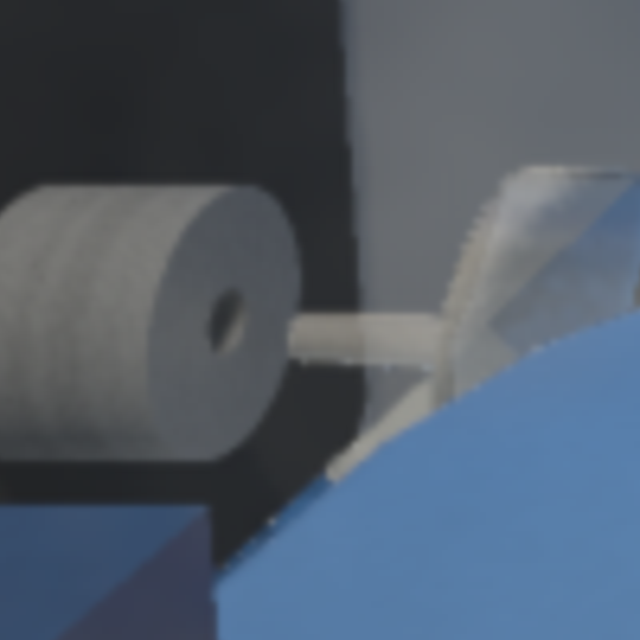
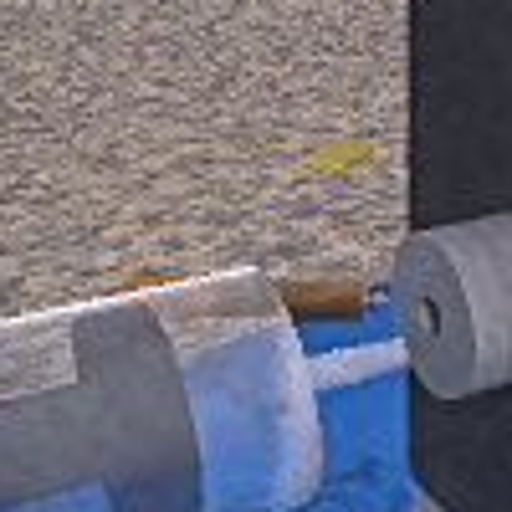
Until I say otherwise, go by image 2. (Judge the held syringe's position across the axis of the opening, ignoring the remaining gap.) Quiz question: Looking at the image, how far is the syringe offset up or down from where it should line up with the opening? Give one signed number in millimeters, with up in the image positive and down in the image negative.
-2.7 mm
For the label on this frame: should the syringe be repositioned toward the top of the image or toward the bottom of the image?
Top
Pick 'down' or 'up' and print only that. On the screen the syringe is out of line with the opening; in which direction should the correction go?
up
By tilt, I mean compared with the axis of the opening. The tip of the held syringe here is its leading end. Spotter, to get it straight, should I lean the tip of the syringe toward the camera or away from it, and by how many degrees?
Away from the camera, 3°
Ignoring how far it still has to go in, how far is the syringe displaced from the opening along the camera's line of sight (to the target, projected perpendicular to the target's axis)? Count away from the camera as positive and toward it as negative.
+5.6 mm
